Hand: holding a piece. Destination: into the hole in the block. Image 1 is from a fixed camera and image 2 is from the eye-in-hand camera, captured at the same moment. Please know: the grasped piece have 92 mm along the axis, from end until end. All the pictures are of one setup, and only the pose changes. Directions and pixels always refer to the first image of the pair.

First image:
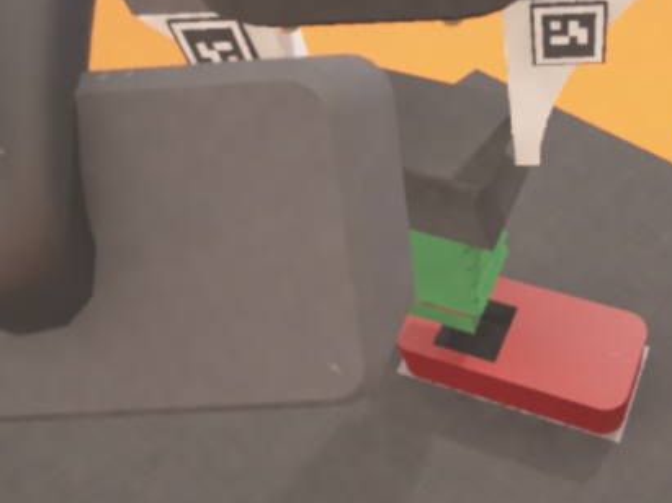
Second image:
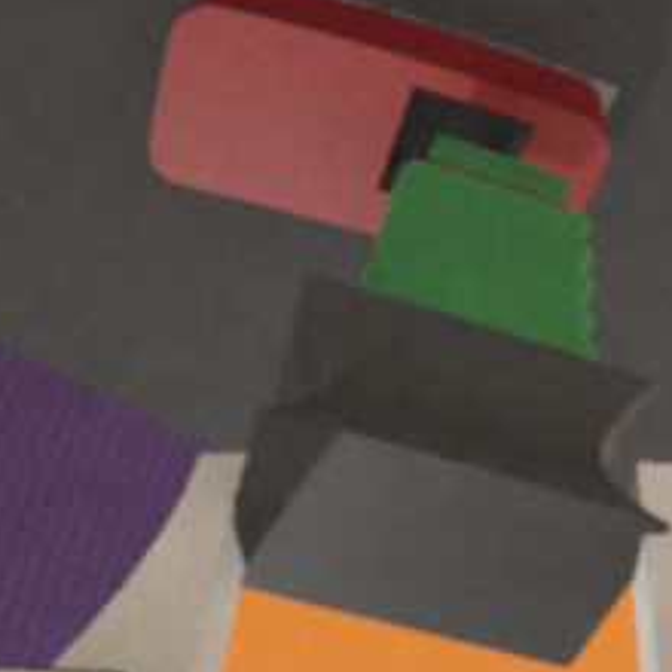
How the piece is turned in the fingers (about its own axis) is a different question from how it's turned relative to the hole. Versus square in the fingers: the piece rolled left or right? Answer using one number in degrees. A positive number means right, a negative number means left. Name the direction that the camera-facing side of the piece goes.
-18.0
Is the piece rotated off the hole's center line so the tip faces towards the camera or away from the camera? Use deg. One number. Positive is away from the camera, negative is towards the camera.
1.1
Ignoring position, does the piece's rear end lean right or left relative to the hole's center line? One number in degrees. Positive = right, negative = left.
1.8
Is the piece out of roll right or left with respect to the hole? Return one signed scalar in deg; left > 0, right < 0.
-0.8
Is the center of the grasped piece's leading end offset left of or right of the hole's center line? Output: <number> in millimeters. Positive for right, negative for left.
-5.5
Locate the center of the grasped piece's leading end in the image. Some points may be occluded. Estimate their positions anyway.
(454, 296)
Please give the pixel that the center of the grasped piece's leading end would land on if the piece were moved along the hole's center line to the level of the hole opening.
(460, 320)
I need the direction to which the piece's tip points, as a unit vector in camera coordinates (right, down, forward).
[0.04, 0.52, 0.85]
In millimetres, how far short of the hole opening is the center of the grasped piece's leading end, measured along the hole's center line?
17.8 mm

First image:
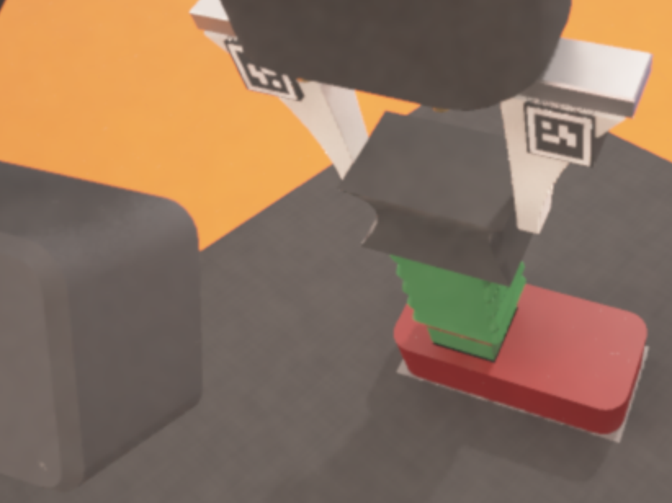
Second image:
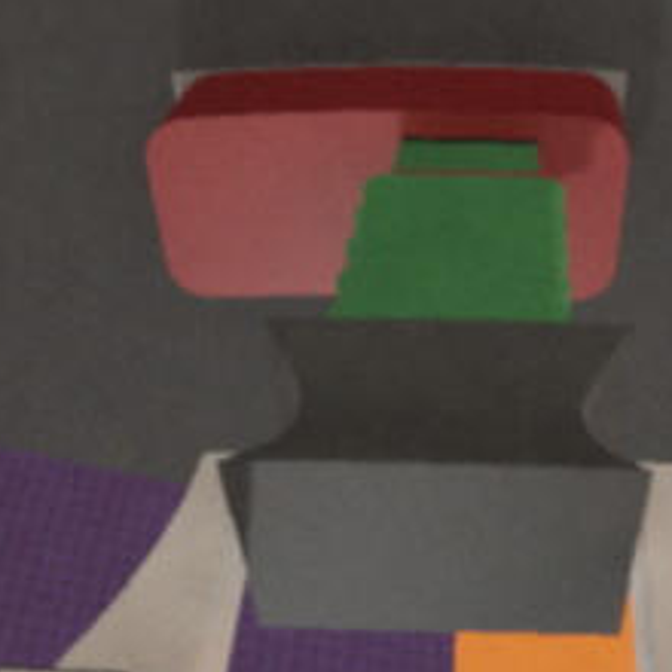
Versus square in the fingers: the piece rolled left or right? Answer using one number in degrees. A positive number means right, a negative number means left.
0.0
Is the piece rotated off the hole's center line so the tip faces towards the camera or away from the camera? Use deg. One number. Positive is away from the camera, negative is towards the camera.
0.0
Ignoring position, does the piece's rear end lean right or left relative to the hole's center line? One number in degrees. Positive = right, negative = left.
0.0
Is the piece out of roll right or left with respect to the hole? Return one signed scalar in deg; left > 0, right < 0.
0.0
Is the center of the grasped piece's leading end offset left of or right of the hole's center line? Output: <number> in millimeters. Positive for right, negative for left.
0.0
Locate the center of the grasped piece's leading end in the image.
(475, 324)
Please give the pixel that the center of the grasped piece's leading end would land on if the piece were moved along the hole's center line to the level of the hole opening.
(475, 325)
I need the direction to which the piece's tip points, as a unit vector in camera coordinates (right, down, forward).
[0.07, 0.53, 0.85]
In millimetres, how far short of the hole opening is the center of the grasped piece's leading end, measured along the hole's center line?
1.1 mm

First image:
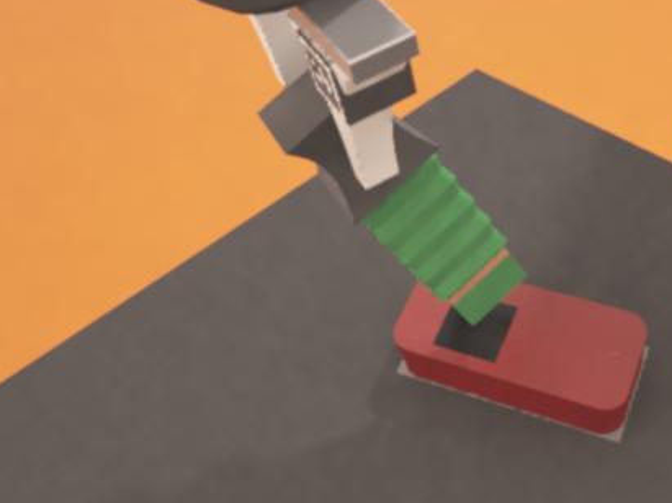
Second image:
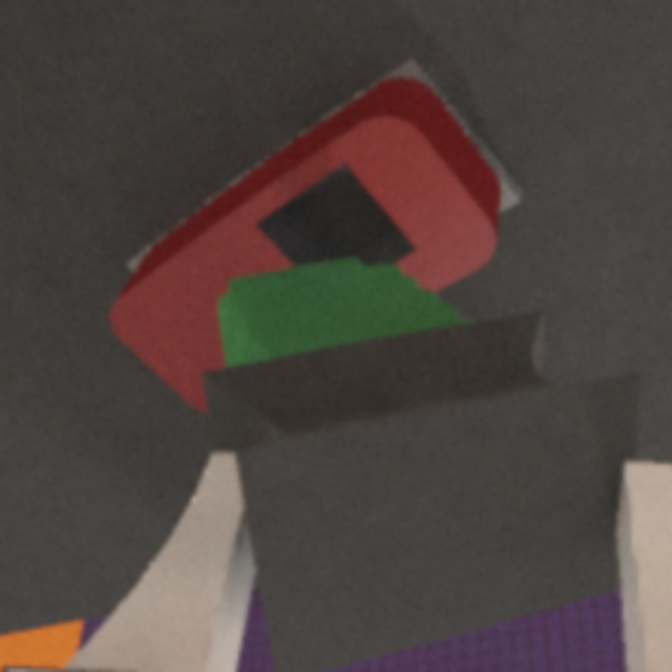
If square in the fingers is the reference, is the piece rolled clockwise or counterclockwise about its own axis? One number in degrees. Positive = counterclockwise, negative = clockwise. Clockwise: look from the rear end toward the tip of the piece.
3.5
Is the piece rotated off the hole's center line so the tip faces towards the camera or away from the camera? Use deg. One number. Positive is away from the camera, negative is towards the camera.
-18.4
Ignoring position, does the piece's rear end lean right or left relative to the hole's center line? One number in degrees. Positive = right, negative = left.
-25.5
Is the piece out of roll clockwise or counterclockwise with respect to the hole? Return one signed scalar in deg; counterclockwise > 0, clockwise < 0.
-35.1
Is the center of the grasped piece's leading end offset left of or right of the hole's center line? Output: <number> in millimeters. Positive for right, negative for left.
6.9
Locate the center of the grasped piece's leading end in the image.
(486, 286)
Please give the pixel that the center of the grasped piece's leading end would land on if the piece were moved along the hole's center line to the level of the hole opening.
(493, 323)
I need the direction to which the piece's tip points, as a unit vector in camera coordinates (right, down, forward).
[0.54, 0.60, 0.59]
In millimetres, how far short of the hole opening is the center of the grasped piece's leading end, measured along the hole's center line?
27.3 mm

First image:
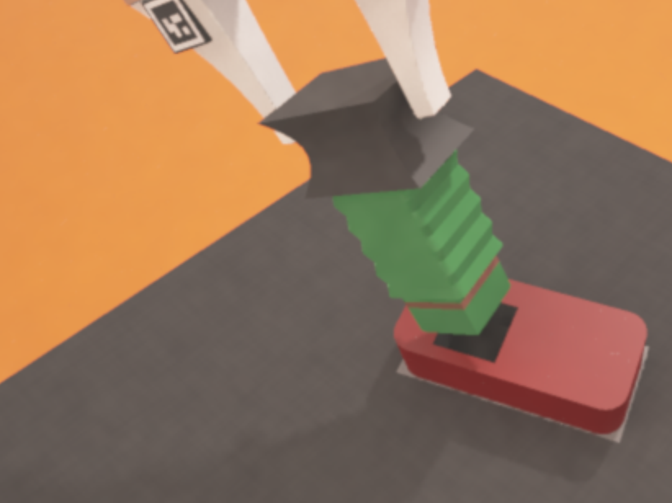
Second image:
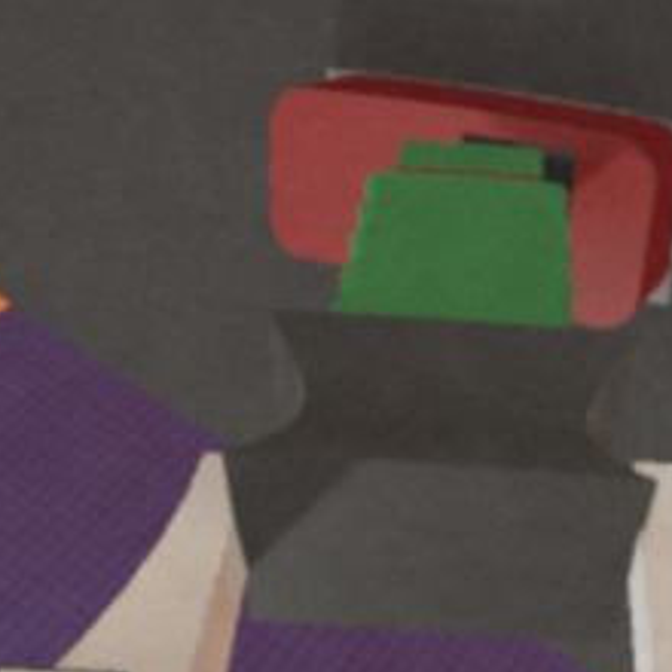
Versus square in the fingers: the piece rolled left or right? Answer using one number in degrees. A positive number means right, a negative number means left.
-3.4
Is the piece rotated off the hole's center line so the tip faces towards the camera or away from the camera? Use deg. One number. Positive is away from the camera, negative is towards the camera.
-24.6
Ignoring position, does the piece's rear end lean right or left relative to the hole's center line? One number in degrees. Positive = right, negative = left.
-13.2
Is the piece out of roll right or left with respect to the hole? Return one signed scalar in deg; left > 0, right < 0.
3.4
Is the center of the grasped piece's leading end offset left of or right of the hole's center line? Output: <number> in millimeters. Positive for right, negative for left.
-1.7
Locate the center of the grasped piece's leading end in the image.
(467, 310)
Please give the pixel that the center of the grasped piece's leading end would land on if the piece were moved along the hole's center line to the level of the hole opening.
(473, 336)
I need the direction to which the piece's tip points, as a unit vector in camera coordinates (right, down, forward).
[0.37, 0.75, 0.54]
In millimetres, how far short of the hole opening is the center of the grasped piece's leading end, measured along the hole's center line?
19.9 mm
